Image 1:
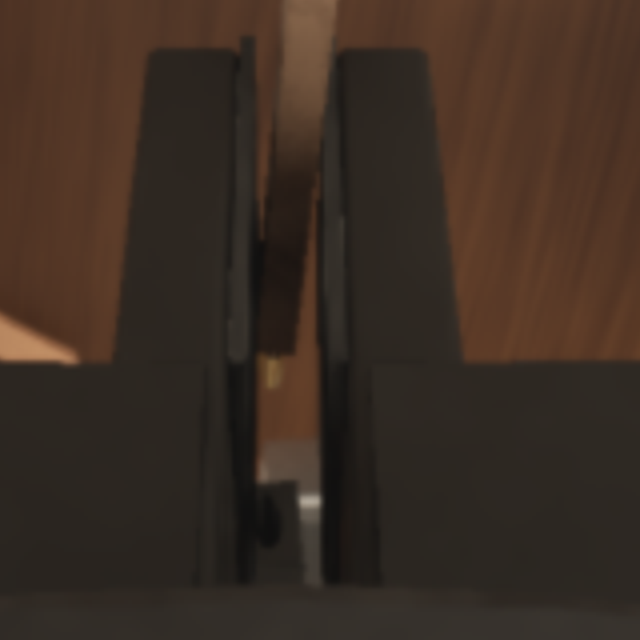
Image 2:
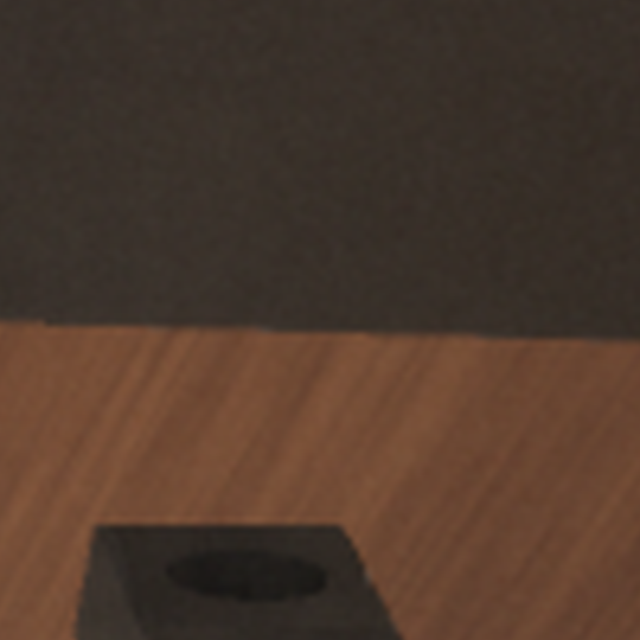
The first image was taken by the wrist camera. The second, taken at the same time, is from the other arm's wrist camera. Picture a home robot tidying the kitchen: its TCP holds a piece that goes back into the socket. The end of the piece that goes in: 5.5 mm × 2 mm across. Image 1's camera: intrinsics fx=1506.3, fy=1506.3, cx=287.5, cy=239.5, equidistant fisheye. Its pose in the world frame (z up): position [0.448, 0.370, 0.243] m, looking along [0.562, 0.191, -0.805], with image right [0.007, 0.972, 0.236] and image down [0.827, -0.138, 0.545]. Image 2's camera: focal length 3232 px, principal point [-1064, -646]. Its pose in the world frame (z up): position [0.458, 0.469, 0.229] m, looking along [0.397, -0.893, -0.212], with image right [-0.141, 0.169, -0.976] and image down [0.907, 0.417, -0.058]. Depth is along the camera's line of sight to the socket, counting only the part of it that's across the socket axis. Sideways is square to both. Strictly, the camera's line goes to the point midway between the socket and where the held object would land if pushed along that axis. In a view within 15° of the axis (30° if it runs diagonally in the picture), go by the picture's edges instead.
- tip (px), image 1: [270, 365]
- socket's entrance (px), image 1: [267, 521]
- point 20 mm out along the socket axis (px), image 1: [271, 362]
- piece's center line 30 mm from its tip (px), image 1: [304, 41]
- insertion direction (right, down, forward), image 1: [-0.03, 0.74, 0.67]
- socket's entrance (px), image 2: [248, 575]
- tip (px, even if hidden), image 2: [406, 213]
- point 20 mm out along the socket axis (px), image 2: [348, 142]
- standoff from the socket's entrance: 17.0 mm
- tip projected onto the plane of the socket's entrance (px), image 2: [318, 578]
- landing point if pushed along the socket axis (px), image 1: [267, 498]

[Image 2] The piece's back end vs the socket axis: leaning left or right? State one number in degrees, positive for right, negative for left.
4

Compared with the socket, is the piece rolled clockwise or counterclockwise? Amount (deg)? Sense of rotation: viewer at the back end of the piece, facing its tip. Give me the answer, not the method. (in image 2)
clockwise, 4 deg

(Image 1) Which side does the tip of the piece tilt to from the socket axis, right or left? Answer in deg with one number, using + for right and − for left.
-3

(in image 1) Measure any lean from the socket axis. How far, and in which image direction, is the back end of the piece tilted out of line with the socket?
3° to the right
